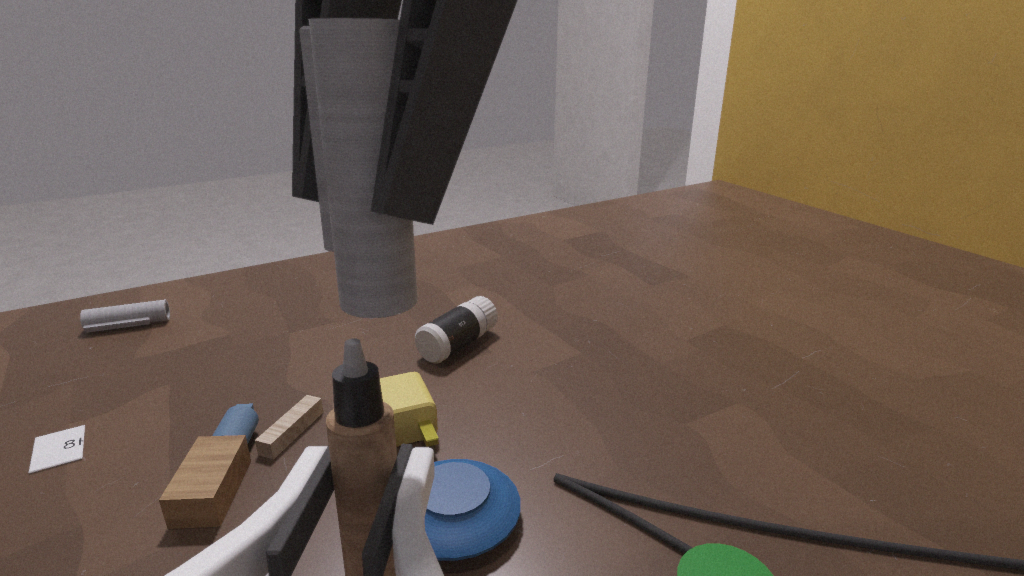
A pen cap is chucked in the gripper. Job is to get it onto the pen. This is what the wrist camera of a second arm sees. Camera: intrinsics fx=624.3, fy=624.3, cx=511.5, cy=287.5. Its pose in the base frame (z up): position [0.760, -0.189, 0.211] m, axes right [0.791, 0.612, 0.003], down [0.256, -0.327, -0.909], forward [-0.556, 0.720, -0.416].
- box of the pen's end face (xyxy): [344, 338, 360, 345]

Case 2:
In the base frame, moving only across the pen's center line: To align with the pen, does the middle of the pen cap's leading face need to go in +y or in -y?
-y
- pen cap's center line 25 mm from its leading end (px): [368, 179]
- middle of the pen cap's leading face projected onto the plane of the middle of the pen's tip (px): [381, 325]
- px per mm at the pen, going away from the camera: 2.3
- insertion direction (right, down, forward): [0.00, 0.93, 0.37]

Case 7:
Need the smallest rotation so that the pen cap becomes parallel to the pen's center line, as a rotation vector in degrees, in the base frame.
[0, 0, 0]
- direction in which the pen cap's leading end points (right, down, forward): [0.00, 0.93, 0.37]

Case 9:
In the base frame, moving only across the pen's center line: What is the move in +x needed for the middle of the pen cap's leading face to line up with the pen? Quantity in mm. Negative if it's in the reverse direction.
+1.4

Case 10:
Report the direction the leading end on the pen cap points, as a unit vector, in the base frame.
[0.03, -0.04, -1.00]

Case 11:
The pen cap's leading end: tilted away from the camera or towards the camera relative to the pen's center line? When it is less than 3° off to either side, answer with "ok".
ok
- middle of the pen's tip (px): [352, 341]
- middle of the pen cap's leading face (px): [379, 303]

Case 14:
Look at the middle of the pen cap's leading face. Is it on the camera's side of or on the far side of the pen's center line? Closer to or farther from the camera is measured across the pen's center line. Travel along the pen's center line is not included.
far side

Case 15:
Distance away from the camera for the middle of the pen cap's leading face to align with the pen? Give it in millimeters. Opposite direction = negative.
-6.3
